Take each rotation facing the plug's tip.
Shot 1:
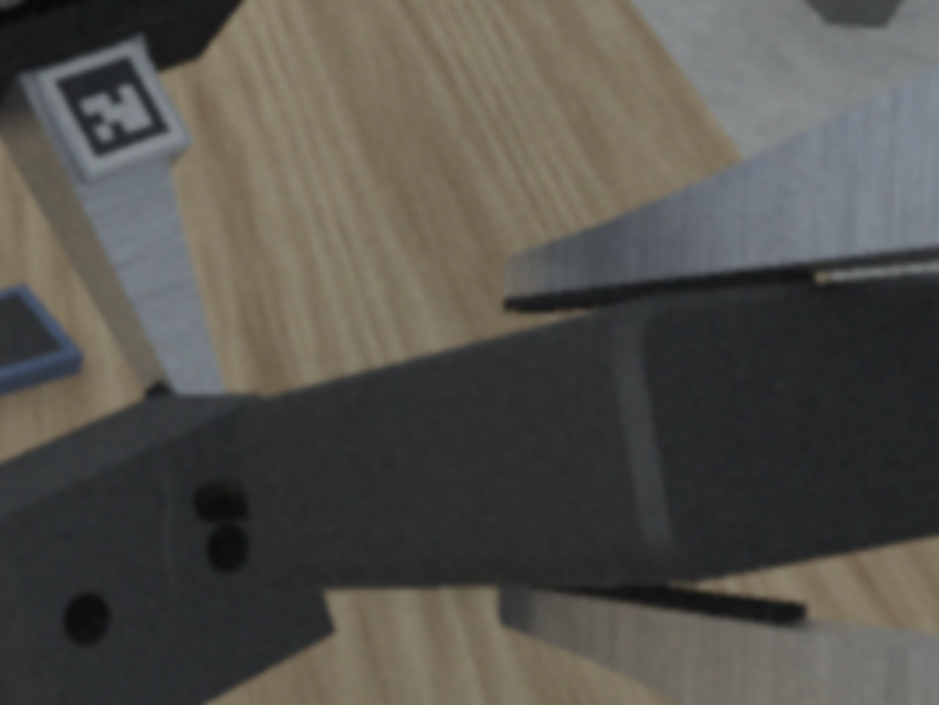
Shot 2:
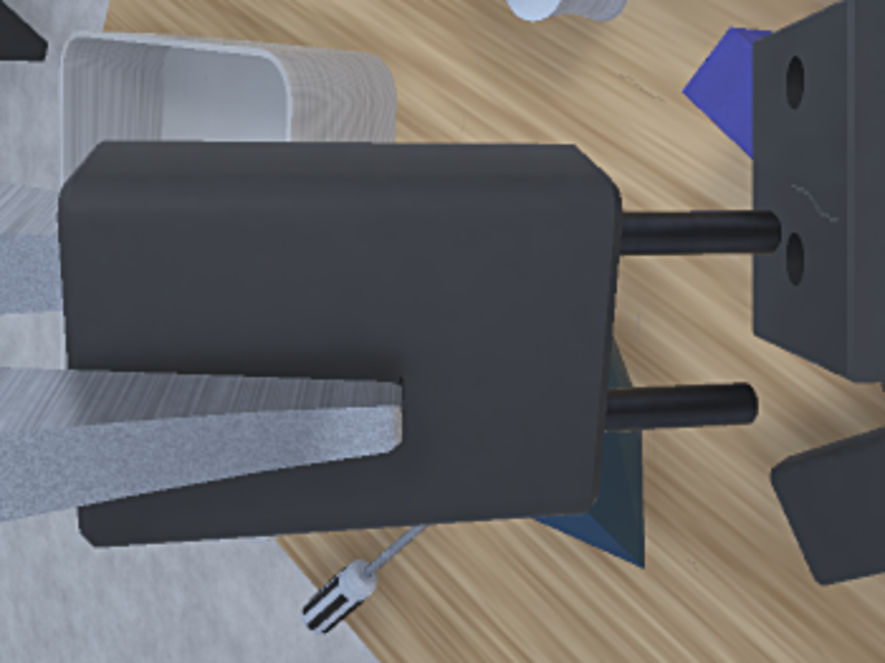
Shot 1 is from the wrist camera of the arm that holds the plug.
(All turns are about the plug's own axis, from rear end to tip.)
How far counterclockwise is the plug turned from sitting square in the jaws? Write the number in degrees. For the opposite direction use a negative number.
-7

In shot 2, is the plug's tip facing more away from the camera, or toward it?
Away

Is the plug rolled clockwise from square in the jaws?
Yes
